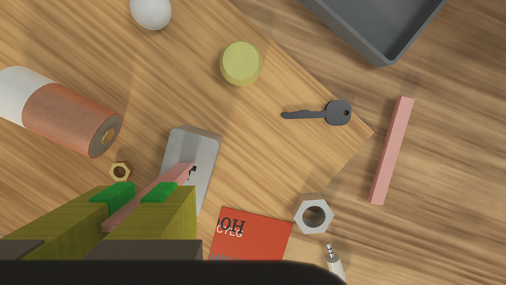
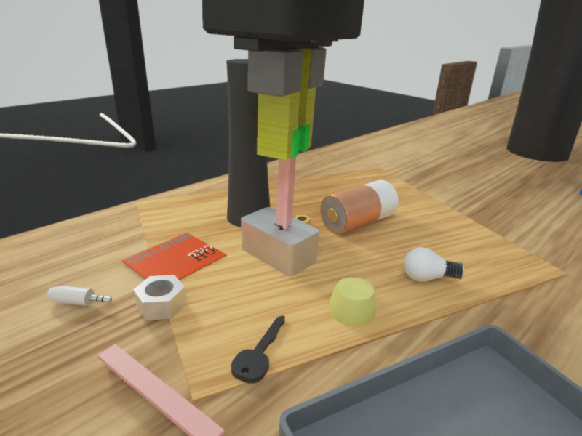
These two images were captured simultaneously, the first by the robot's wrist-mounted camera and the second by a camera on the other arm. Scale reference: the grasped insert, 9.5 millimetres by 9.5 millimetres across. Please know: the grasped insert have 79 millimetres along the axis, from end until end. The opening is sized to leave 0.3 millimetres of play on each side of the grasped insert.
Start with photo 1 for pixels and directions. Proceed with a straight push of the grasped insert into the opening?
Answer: Not yet. Swing the grasped insert's back end 2 deg to the right, pivoting on its tip. Twist it 17 deg clockwise, as seen from its back end. Shift the grasped insert 1.5 mm toward the bottom of the picture. Then guide it straight in.
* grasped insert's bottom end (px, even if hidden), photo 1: (185, 169)
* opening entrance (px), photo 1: (186, 171)
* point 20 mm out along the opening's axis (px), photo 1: (178, 182)
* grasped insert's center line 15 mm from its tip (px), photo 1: (178, 176)
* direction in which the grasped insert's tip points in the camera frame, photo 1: [0.00, -0.17, 0.99]
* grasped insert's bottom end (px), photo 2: (282, 225)
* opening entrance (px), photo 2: (280, 225)
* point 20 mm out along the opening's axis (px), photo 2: (281, 200)
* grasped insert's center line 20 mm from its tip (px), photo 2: (284, 199)
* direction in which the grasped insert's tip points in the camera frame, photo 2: [-0.06, 0.90, 0.43]
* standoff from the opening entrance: 0.4 mm
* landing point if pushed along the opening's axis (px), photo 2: (282, 225)
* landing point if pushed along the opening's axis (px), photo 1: (186, 169)
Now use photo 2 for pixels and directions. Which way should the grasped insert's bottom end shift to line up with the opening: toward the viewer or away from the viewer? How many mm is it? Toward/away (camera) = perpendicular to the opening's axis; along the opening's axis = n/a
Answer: 0.3 mm away
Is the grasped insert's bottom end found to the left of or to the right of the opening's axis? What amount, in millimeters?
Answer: 1.5 mm right
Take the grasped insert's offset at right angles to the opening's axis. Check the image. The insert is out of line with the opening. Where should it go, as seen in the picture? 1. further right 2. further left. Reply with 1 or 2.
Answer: 2
